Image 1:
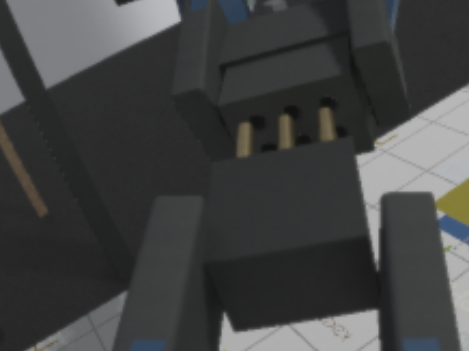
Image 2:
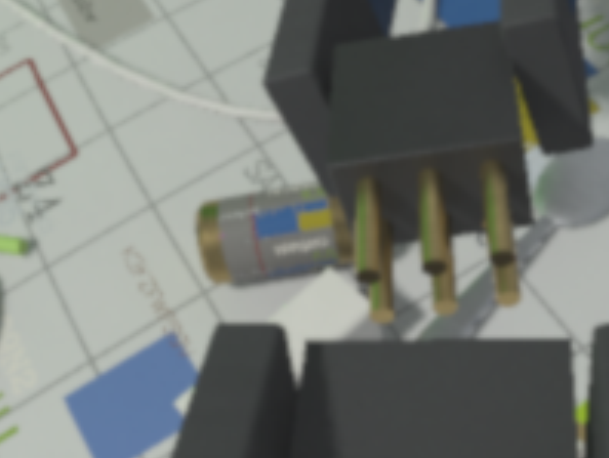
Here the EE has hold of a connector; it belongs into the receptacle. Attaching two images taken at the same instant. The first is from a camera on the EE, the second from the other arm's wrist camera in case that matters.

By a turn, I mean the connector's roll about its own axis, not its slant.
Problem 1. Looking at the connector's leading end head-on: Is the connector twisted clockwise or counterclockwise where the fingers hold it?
clockwise

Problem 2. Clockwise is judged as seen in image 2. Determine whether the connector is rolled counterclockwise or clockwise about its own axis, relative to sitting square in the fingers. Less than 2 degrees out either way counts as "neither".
clockwise

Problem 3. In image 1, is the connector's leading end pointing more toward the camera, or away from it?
away

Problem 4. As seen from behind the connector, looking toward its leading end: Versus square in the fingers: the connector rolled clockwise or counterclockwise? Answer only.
counterclockwise

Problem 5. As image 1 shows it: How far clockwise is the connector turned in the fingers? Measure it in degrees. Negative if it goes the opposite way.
-8
